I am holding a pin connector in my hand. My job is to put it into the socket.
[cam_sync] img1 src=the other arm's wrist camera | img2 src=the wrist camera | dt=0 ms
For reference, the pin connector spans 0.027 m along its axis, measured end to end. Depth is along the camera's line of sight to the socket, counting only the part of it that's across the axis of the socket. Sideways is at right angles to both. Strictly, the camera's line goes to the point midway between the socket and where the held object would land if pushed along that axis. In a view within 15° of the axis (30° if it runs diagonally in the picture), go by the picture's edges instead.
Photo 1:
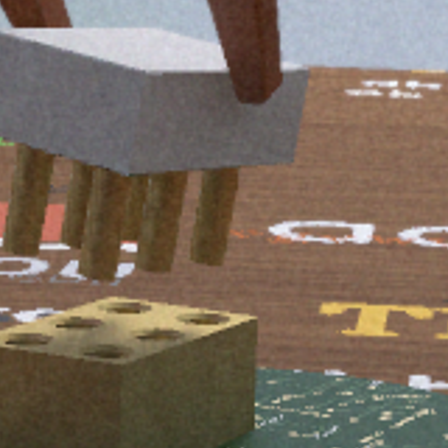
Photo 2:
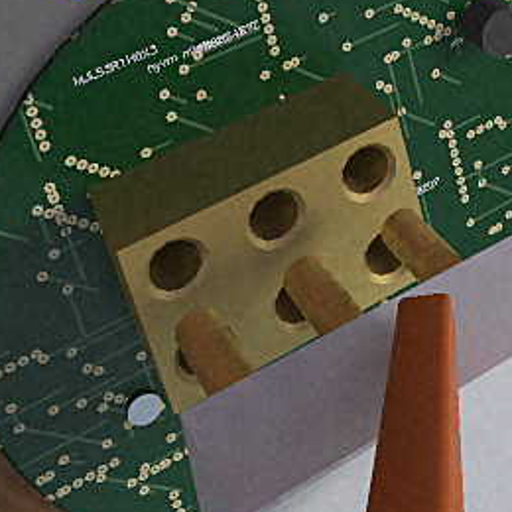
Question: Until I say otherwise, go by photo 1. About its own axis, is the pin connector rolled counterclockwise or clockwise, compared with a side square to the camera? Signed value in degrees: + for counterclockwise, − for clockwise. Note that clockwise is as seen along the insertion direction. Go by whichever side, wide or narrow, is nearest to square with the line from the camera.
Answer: -34
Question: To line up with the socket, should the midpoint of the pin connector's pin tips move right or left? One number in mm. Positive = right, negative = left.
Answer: 0
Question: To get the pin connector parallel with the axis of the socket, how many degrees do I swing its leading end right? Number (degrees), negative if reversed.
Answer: 8
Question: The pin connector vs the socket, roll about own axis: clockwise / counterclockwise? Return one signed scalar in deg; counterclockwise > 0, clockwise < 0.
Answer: -5
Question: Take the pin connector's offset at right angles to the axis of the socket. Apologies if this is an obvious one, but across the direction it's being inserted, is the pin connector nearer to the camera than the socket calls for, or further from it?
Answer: nearer
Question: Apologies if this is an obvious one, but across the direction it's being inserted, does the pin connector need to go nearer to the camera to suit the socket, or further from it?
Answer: further
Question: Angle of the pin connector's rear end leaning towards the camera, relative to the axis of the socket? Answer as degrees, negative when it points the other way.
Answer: 1
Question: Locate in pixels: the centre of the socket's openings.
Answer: (116, 328)
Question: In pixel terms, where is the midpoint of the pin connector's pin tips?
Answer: (114, 256)
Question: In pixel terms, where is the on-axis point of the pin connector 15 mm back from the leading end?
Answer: (134, 141)
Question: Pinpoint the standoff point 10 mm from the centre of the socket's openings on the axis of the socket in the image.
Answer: (118, 252)
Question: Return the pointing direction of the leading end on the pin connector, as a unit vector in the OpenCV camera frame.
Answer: [-0.18, 0.97, 0.15]
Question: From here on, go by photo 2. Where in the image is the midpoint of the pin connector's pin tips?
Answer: (309, 317)
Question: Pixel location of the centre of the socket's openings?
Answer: (289, 261)
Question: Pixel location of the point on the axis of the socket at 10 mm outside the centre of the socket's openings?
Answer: (322, 307)
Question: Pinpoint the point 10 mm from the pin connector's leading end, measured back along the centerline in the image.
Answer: (354, 378)
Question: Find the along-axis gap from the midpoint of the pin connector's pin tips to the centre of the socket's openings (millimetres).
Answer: 10
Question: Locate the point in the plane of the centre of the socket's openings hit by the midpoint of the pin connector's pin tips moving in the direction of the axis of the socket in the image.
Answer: (277, 271)
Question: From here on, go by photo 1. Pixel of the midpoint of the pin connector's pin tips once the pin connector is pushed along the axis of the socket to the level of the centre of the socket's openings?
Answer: (113, 331)
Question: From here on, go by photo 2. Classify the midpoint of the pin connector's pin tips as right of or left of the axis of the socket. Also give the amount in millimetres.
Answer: 2 mm left
